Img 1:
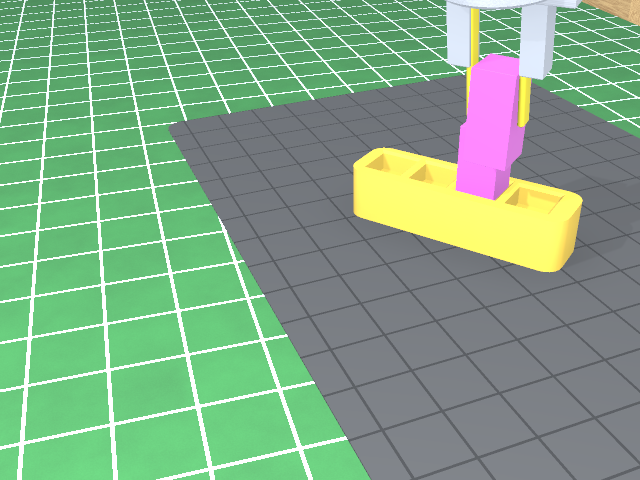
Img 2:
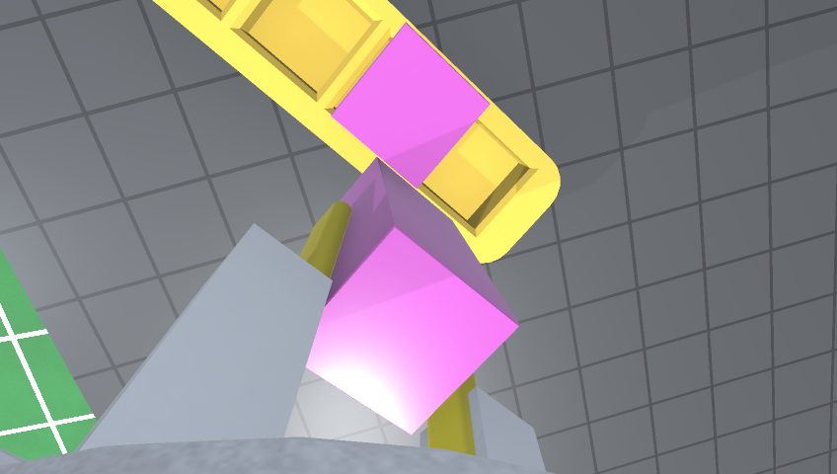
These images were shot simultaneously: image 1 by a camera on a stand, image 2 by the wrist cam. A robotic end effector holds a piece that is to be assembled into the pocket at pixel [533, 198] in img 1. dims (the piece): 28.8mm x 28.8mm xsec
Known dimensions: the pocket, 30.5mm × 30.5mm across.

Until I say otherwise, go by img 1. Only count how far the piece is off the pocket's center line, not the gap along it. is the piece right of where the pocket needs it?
no
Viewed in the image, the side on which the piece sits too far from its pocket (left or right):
Left
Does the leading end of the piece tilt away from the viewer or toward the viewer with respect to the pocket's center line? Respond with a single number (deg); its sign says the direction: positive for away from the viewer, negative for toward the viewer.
1.9
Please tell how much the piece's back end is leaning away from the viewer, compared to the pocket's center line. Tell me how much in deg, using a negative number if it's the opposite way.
-1.9
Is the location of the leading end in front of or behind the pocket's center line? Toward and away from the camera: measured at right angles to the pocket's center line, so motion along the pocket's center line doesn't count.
In front
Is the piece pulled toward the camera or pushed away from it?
pulled
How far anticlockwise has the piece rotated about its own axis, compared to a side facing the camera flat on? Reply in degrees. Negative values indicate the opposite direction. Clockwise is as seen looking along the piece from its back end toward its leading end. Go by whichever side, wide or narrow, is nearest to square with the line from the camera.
-20.1
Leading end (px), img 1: (492,157)
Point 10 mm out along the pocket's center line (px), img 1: (534,185)
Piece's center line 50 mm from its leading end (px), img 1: (500,85)
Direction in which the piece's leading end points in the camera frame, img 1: [0.02, 0.84, 0.55]
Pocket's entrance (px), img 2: (474,173)
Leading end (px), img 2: (382,226)
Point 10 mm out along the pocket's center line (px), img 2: (481,178)
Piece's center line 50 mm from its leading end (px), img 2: (397,303)
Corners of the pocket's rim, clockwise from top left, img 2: (472,112), (531,168), (476,230), (415,179)
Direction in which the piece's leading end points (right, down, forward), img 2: [-0.12, -0.33, 0.94]
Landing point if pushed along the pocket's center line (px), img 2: (376,198)
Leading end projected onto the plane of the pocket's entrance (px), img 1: (487,207)
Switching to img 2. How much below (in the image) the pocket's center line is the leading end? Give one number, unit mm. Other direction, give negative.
8.3
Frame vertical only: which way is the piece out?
Toward the bottom
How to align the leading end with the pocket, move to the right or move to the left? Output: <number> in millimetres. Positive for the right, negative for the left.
35.6
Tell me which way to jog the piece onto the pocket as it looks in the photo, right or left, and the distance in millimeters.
Right, 35.6 millimeters
